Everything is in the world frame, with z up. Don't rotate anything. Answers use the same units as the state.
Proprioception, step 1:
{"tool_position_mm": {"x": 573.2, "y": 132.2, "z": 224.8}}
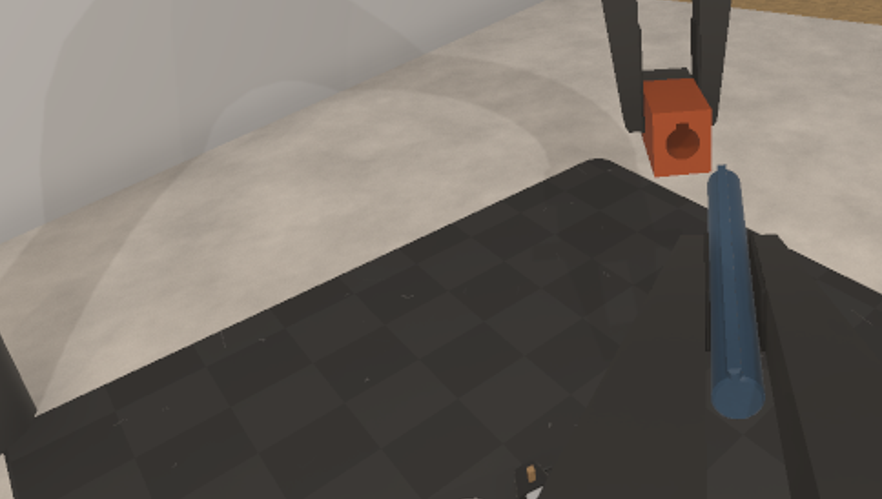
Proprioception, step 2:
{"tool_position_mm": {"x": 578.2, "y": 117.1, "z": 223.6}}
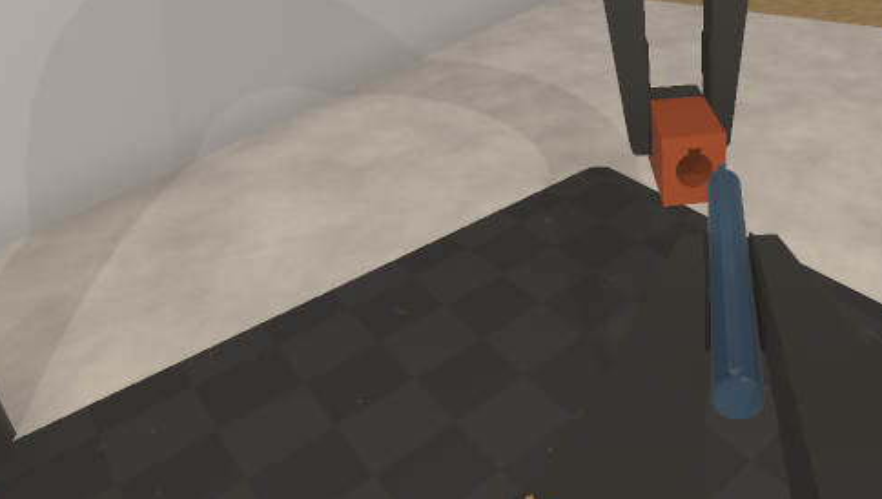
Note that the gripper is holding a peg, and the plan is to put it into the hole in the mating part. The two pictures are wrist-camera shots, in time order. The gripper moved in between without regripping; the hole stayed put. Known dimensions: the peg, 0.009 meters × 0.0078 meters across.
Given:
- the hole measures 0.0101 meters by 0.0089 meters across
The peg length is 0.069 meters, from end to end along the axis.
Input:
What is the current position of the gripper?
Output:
{"x": 578.2, "y": 117.1, "z": 223.6}
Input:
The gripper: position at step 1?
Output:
{"x": 573.2, "y": 132.2, "z": 224.8}
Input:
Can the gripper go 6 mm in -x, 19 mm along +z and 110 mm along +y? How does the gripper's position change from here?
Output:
{"x": -6.0, "y": 110.0, "z": 19.0}
